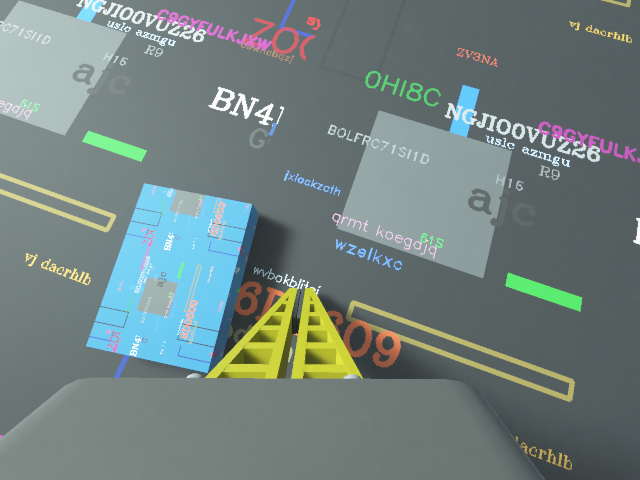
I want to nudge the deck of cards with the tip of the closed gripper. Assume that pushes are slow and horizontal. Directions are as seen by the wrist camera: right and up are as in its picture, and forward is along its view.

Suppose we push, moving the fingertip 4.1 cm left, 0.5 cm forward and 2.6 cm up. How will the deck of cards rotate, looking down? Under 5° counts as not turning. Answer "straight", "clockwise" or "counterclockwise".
counterclockwise
